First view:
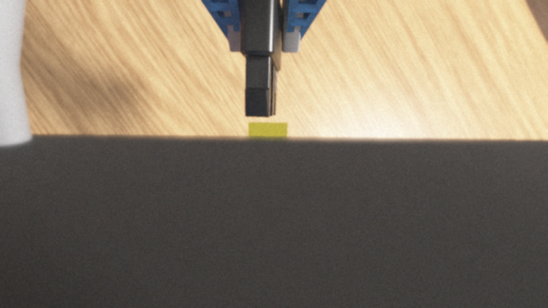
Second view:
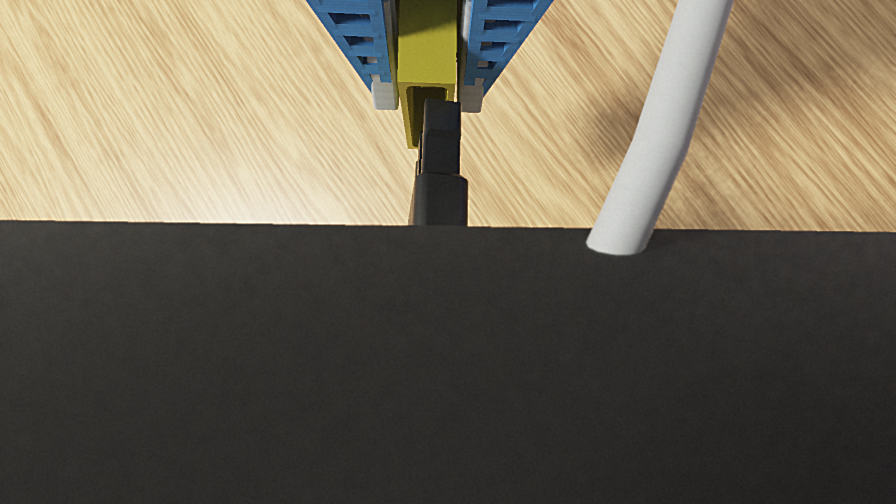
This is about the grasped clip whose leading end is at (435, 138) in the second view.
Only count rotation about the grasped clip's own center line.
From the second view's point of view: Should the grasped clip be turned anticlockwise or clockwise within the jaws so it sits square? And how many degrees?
anticlockwise, 6°
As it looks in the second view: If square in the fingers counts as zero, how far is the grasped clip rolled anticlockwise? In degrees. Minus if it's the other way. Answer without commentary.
-6
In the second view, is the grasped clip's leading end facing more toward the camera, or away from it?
away
